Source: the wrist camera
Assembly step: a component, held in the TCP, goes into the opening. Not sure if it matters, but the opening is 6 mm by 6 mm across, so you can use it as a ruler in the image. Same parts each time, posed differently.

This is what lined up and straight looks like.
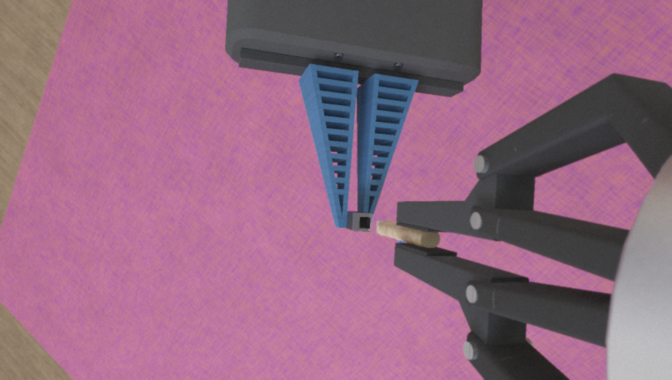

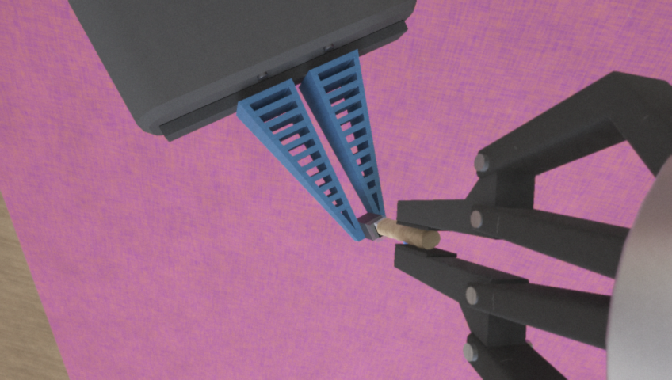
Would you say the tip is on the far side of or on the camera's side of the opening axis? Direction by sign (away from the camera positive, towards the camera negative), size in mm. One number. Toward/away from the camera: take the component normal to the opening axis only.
-1.5
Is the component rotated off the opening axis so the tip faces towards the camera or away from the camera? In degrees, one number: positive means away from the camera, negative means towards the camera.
-1
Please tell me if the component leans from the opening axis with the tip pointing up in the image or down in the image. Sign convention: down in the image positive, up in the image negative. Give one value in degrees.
-1
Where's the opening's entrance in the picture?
(382,229)
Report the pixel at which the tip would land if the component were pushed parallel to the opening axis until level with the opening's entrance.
(380,225)
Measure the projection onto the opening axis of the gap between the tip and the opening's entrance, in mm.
0.8
